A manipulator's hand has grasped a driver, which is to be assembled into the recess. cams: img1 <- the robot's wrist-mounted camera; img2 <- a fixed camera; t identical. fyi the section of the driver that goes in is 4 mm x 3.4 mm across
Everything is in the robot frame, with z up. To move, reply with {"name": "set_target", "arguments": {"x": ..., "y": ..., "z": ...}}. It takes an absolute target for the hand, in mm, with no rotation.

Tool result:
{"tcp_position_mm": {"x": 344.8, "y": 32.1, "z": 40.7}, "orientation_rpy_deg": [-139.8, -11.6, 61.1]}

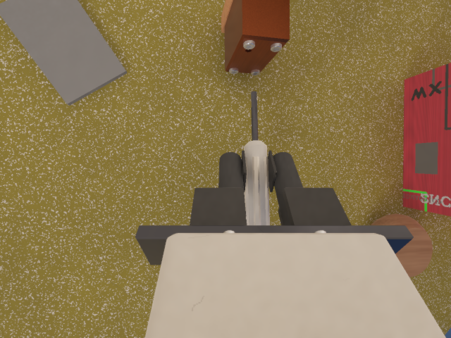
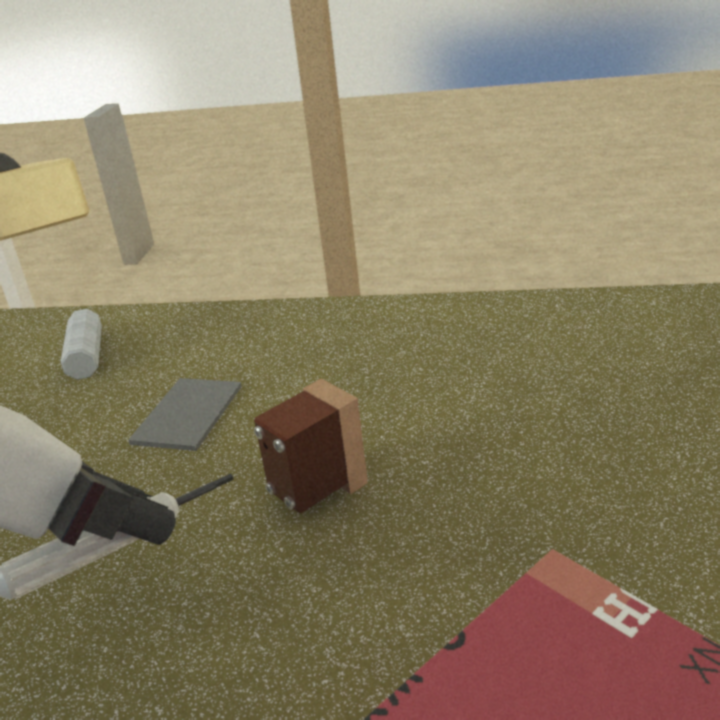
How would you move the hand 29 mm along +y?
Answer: {"name": "set_target", "arguments": {"x": 344.8, "y": 61.1, "z": 40.7}}
